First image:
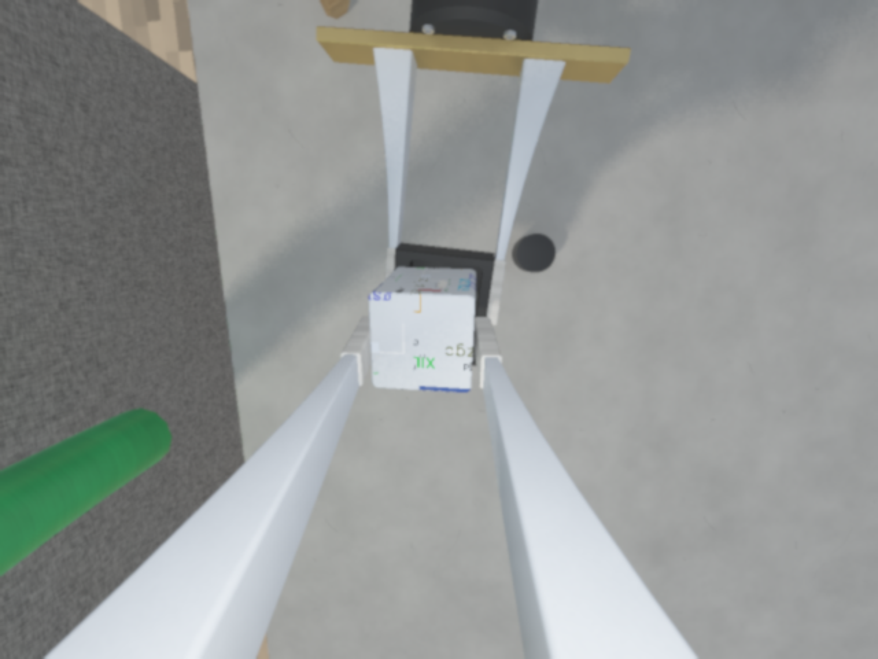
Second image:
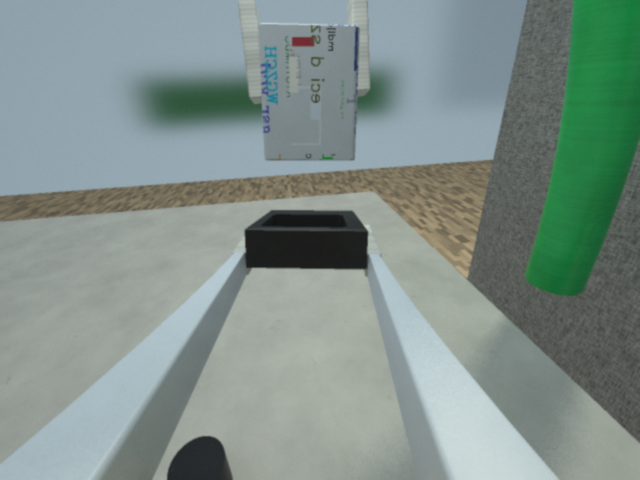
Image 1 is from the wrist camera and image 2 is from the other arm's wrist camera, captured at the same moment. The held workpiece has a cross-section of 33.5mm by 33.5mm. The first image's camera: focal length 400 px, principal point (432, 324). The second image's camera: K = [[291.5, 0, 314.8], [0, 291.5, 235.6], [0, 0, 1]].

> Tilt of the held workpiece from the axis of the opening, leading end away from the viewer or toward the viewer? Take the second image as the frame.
Away

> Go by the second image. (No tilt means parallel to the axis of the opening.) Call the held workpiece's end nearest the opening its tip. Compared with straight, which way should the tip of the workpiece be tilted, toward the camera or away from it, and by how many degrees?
Toward the camera, 4°

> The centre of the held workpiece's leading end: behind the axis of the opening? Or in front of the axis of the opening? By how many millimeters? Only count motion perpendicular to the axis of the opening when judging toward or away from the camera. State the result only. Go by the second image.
In front, 4.5 mm

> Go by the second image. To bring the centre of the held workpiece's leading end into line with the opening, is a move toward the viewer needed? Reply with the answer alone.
No

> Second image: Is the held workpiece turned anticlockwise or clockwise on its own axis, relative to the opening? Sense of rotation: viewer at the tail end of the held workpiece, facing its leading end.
Anticlockwise

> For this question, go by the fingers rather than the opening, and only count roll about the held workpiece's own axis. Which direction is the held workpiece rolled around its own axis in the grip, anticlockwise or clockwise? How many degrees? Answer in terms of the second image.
0°
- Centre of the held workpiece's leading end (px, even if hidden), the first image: (434, 307)
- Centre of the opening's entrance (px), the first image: (442, 297)
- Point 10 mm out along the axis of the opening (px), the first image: (440, 304)
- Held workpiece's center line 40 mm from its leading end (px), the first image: (422, 341)
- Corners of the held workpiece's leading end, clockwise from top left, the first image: (396, 267), (475, 270), (471, 345), (397, 341)
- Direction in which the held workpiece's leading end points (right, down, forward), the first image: [0.11, -0.32, 0.94]
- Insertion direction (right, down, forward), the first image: [0.12, -0.38, 0.92]
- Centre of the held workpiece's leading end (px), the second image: (308, 159)
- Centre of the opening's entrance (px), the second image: (306, 219)
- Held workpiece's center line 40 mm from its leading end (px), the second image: (308, 51)
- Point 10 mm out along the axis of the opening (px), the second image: (306, 197)
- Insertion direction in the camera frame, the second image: [-0.01, 0.98, 0.21]
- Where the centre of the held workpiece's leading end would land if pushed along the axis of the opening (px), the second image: (308, 221)
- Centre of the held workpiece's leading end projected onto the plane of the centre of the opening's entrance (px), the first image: (440, 288)
